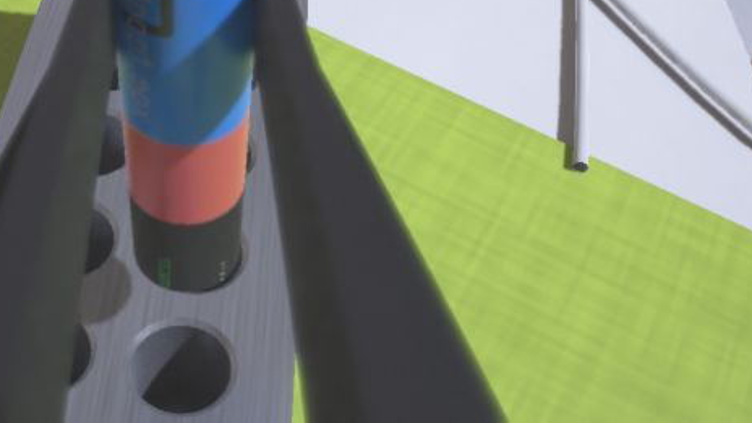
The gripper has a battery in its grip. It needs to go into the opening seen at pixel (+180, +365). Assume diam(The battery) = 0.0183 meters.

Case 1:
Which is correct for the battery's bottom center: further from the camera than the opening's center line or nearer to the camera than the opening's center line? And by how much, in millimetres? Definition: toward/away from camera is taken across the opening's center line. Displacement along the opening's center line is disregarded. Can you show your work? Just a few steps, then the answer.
Bottom at [186, 249], opening at [180, 365]
Gap along the axis ≈ 26.6 mm
Pushed straight in, it lands at [186, 321]
Its miss has a component of 43.9 px further from the camera
Scale that way ≈ 4.47 px/mm
Offset = 43.9 / 4.47 = 9.8 mm
Answer: 9.8 mm further
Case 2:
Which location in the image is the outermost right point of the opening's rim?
[231, 365]
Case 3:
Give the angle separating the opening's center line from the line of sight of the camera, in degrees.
26
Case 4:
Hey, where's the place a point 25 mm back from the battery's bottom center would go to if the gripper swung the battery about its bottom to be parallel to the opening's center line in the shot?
[186, 158]
